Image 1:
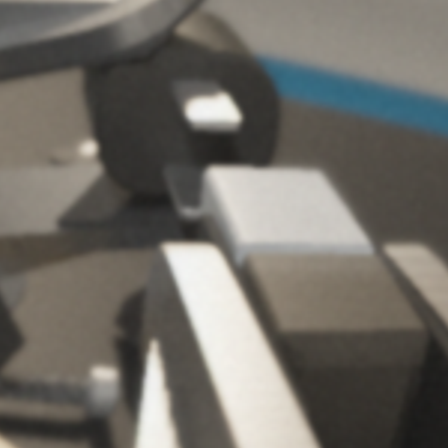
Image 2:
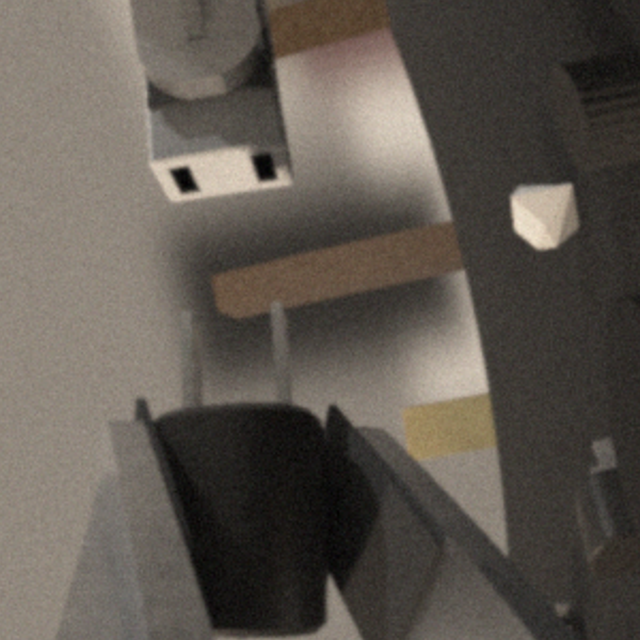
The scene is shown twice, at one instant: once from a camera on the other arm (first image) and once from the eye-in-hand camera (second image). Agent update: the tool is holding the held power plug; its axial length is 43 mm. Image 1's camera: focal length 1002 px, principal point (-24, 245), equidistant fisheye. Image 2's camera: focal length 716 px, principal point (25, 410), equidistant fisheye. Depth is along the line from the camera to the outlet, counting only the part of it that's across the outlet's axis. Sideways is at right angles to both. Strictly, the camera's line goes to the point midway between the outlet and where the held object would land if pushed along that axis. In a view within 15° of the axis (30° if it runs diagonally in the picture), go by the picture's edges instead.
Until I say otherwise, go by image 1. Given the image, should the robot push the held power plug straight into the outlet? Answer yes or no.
Yes. It's lined up and straight, so push it straight in.

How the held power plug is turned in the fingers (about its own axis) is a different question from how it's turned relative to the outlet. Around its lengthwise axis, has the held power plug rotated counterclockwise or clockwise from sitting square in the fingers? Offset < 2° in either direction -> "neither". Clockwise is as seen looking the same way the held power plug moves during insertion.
counterclockwise

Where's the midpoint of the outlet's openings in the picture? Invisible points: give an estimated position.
(252, 258)

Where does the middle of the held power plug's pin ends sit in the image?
(210, 171)

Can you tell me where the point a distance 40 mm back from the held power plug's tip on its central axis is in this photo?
(165, 77)

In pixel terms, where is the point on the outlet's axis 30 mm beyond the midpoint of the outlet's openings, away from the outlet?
(204, 154)

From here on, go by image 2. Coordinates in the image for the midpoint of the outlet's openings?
(224, 174)

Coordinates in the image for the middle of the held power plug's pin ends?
(234, 314)

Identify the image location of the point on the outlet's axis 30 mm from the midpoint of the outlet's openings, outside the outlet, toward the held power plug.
(239, 359)

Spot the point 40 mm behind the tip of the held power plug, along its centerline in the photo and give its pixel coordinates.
(240, 606)

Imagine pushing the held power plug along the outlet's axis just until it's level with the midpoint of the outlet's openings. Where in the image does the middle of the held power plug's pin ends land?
(222, 173)

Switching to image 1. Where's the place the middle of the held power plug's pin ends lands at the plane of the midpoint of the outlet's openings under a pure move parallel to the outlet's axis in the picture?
(249, 255)
